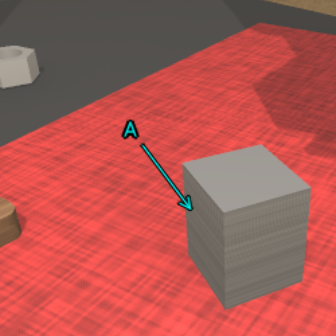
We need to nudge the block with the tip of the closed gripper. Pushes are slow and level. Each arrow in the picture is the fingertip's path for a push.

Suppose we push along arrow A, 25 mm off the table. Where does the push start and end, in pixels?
From [142, 145] to [190, 208]

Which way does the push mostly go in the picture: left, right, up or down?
down

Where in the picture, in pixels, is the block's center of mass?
[244, 224]

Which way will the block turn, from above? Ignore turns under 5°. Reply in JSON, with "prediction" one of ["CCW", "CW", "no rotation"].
{"prediction": "CCW"}
